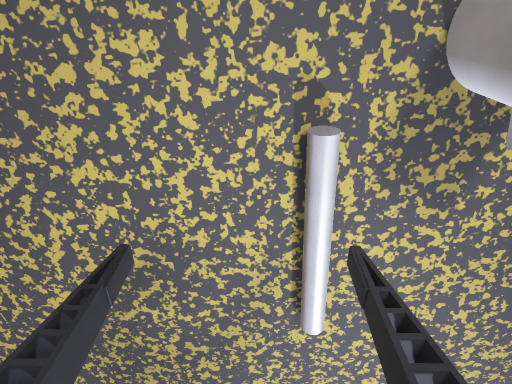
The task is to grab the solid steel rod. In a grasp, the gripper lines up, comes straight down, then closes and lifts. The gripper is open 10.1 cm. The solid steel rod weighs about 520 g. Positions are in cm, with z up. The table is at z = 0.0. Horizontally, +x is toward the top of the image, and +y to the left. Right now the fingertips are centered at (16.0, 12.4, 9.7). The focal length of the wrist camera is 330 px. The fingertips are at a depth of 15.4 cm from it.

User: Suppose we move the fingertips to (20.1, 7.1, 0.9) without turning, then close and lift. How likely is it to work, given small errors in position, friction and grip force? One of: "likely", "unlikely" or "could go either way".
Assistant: unlikely

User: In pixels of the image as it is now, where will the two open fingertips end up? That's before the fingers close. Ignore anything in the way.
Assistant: (248, 115) and (407, 115)
